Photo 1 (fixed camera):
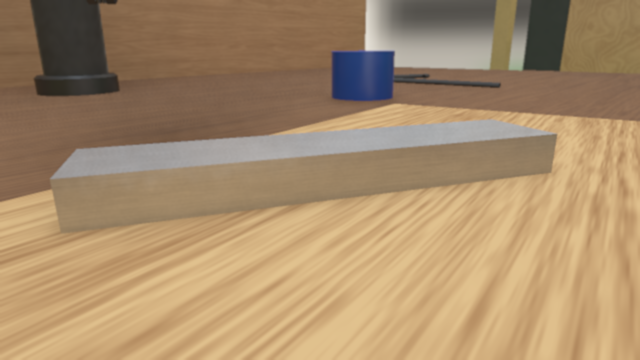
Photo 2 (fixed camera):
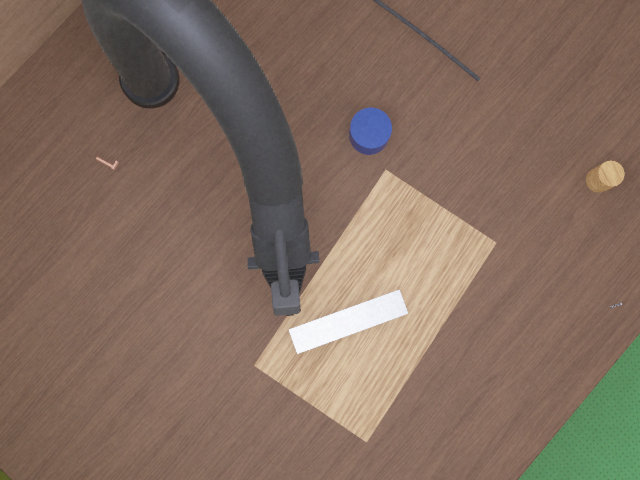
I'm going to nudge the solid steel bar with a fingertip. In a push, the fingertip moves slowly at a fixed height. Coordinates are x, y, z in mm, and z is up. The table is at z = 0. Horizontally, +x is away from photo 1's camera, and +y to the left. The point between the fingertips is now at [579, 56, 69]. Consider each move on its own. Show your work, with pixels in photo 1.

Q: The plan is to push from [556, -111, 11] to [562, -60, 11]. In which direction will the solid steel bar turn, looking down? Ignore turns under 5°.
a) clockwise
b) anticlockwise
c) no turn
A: Center of mass: [331, 161]
Path: [563, 157] to [412, 154]
Looking along the push, its line passes 1 mm right of the center of mass.
The fingertip meets that side 64° from head-on, so it slides along it, and the force ends up right of the center of mass.
That turns it counterclockwise.
Answer: b

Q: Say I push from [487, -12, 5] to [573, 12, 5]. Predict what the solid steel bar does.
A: Center of mass: [331, 161]
Path: [253, 276] to [225, 165]
Looking along the push, its line passes 38 mm left of the center of mass.
Pushing on the left turns it clockwise.
Answer: It slides, and turns clockwise by about 35° (seen from above).
